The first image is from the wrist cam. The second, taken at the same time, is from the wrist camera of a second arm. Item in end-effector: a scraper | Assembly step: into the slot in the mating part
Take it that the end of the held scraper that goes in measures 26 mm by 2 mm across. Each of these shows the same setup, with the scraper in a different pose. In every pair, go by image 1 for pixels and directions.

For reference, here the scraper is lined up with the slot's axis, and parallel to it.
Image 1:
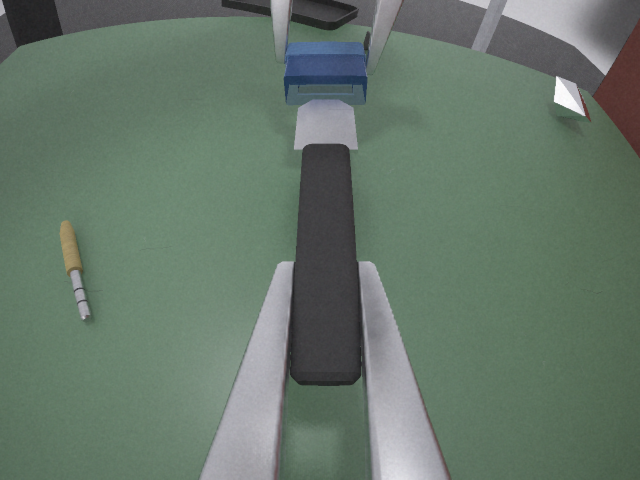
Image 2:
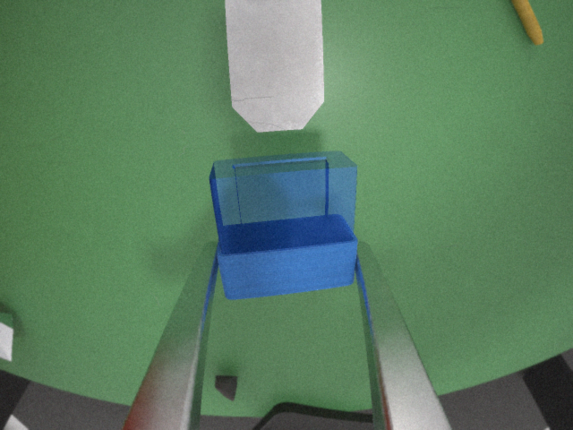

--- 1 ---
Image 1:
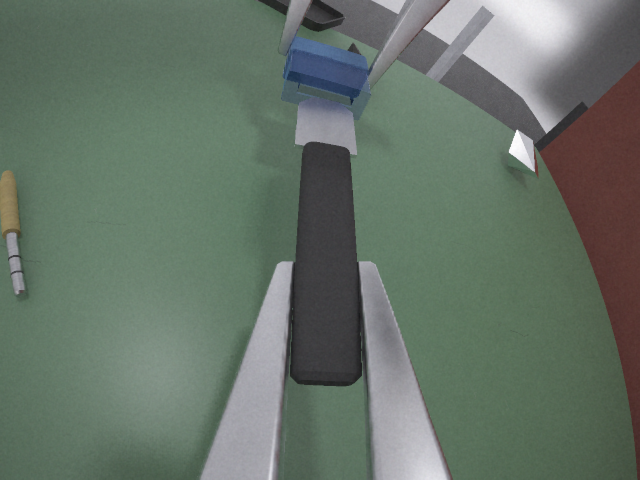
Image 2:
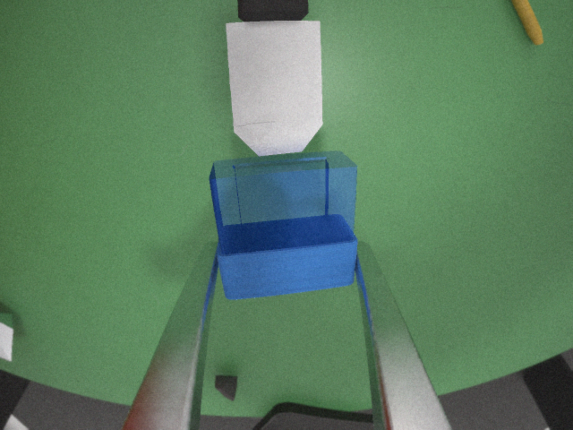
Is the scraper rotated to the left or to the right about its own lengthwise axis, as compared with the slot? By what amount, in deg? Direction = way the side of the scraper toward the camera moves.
Left, 5°

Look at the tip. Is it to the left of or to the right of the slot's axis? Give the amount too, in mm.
Left, 0.1 mm

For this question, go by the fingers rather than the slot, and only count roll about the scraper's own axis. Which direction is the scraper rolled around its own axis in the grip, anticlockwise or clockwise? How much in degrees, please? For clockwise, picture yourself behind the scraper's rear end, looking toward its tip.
Clockwise, 14°

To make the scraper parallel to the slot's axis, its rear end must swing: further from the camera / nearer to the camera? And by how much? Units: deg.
0°

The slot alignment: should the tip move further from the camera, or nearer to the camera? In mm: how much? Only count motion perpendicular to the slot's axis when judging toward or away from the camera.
Nearer, 0.8 mm

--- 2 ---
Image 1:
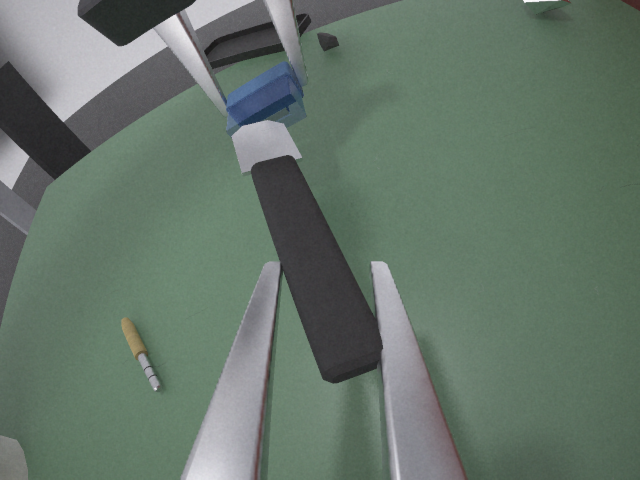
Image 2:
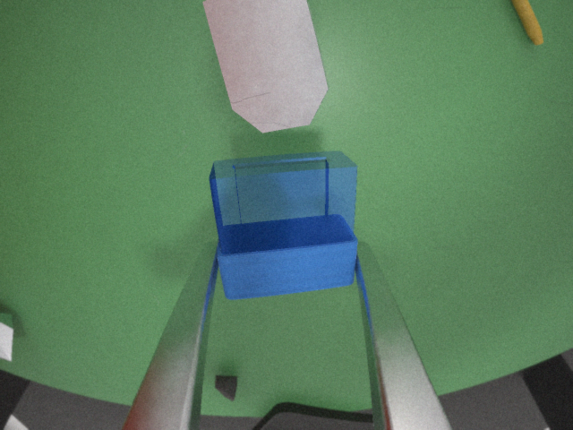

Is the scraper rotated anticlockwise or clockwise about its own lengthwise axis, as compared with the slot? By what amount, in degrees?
Clockwise, 26°

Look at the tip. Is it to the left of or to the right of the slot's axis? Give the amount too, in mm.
Left, 5.6 mm

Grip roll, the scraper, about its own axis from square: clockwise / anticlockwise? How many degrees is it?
Anticlockwise, 1°

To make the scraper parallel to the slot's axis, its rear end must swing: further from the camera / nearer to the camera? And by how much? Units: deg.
Further, 4°

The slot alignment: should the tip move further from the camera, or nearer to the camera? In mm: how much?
Further, 8.1 mm

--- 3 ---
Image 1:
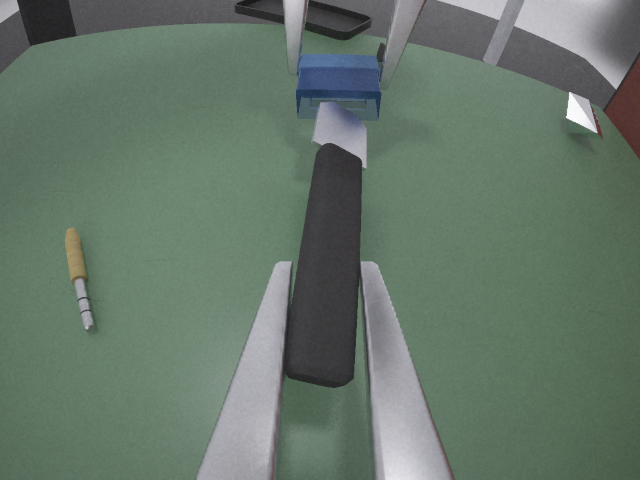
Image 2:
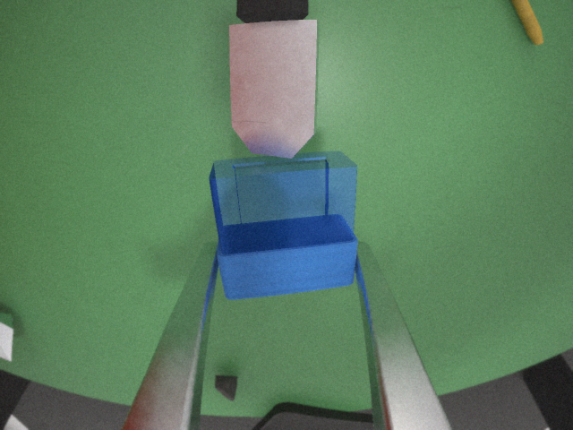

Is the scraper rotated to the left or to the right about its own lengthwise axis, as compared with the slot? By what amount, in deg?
Right, 31°

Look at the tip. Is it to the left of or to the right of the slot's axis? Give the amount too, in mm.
Right, 2.7 mm

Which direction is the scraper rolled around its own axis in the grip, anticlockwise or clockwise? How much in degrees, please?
Clockwise, 31°

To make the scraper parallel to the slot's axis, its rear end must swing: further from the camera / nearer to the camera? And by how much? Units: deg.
Further, 2°

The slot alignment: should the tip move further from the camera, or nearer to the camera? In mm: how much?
Nearer, 0.5 mm

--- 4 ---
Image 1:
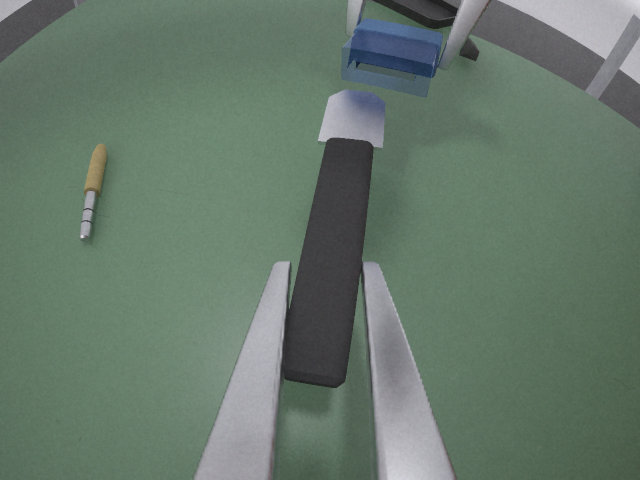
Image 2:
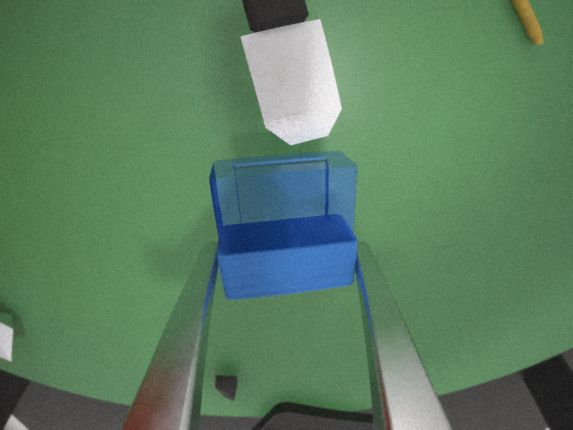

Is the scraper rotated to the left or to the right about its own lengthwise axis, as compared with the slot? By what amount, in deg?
0°

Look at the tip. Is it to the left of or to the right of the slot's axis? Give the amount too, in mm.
Left, 6.3 mm

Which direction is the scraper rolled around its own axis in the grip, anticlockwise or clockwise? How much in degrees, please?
Anticlockwise, 1°

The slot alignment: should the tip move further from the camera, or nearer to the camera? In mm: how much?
Nearer, 14.8 mm
